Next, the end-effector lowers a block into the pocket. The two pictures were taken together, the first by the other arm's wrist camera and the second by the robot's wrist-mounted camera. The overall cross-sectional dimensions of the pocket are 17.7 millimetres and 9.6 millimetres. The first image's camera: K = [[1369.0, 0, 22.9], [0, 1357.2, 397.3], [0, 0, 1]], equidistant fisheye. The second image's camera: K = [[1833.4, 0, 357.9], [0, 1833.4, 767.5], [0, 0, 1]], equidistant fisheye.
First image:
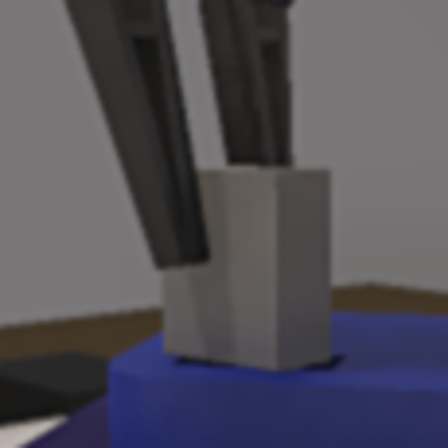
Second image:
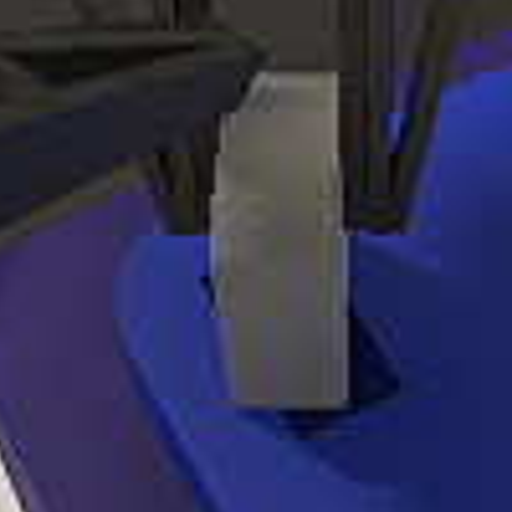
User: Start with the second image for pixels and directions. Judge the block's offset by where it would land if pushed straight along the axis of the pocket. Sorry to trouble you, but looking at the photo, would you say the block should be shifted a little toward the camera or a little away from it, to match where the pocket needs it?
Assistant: toward
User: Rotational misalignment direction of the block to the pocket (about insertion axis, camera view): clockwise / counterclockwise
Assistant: clockwise
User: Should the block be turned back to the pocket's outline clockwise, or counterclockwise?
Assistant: counterclockwise
